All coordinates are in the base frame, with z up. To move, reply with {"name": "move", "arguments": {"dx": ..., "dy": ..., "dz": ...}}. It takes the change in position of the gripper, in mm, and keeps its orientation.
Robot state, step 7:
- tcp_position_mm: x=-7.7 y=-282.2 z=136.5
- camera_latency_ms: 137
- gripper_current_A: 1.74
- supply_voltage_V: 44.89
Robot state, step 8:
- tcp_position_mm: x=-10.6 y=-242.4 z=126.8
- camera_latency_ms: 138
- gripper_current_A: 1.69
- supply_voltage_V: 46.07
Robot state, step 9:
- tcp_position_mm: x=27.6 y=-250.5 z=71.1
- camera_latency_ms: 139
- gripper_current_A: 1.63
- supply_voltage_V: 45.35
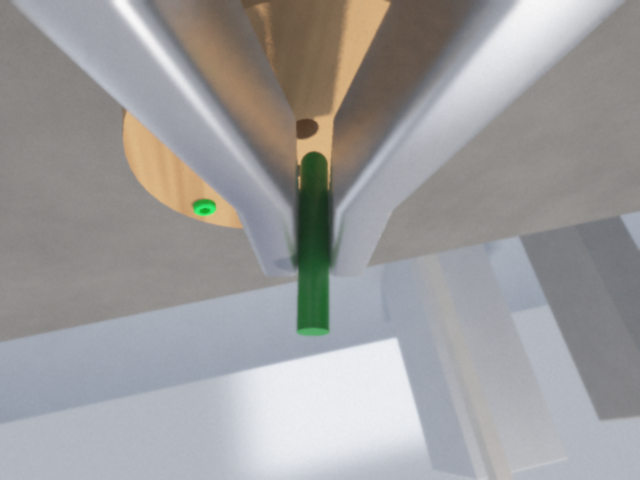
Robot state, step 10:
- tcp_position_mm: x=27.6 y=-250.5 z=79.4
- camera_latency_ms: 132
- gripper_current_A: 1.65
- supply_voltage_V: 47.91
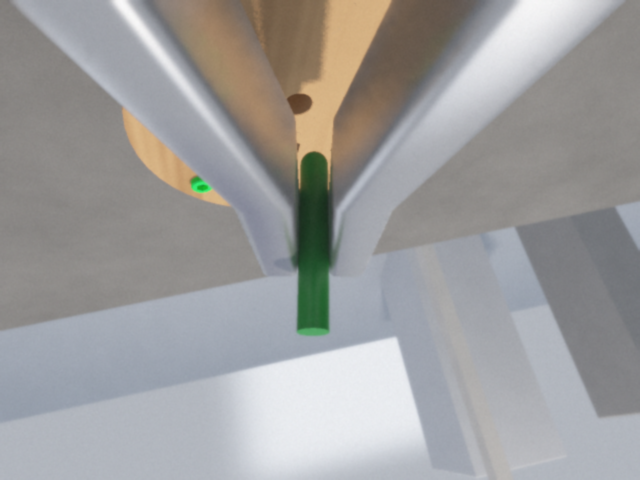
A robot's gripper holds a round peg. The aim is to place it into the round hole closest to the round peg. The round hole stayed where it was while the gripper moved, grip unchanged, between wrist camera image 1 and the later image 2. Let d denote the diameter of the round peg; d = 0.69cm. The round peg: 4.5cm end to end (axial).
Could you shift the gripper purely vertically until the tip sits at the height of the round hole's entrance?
{"name": "move", "arguments": {"dx": 0.0, "dy": 0.0, "dz": -15.7}}
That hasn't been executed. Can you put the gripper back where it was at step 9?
{"name": "move", "arguments": {"dx": 0.0, "dy": 0.0, "dz": -8.3}}
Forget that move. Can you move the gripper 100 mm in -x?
{"name": "move", "arguments": {"dx": -100.0, "dy": 0.0, "dz": 0.0}}
